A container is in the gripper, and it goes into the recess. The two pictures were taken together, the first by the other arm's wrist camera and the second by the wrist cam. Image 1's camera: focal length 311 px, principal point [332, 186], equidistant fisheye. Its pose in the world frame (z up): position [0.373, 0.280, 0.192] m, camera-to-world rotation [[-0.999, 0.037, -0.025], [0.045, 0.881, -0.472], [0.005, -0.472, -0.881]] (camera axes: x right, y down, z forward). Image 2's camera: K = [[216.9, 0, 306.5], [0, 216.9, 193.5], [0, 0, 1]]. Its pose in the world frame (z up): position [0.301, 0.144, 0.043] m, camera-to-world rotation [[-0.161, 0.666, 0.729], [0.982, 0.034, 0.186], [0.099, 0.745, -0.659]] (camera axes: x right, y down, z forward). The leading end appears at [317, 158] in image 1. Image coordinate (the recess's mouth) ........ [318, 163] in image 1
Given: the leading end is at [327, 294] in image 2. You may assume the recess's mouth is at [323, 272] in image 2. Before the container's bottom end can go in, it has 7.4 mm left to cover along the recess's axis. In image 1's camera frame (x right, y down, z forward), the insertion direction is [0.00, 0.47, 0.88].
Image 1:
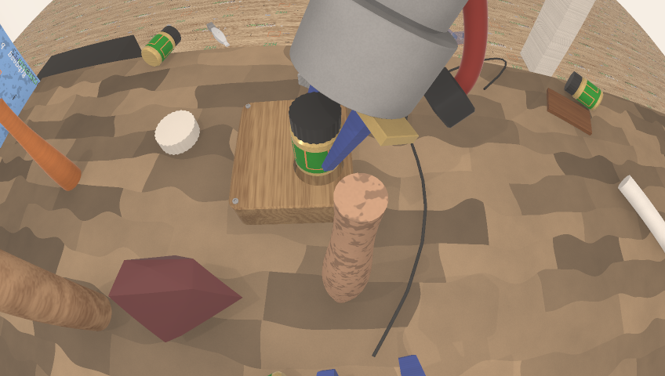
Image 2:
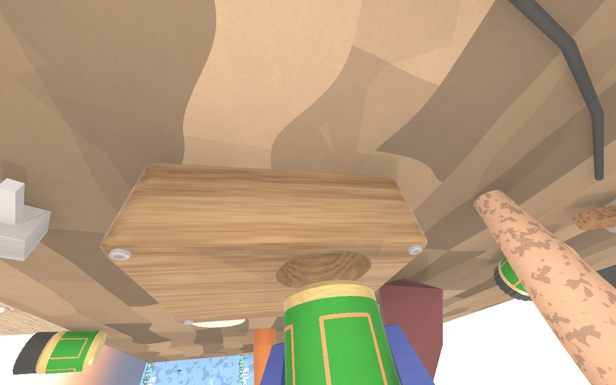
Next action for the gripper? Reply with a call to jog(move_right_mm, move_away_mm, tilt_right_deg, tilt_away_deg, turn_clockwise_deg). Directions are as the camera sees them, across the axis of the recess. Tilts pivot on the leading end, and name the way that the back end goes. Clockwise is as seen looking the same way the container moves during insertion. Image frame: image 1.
jog(0.1, 0.3, 0, 0, 0)

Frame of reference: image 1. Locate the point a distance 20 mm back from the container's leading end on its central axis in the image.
[316, 139]

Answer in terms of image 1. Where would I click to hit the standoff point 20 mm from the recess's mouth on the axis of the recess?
[317, 146]

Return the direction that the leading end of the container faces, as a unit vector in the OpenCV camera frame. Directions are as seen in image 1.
[0.00, 0.48, 0.88]

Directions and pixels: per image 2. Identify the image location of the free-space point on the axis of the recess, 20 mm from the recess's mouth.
[333, 337]

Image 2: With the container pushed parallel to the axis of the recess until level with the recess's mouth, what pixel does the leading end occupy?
[324, 273]

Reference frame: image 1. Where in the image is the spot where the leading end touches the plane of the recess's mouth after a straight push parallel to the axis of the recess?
[318, 163]
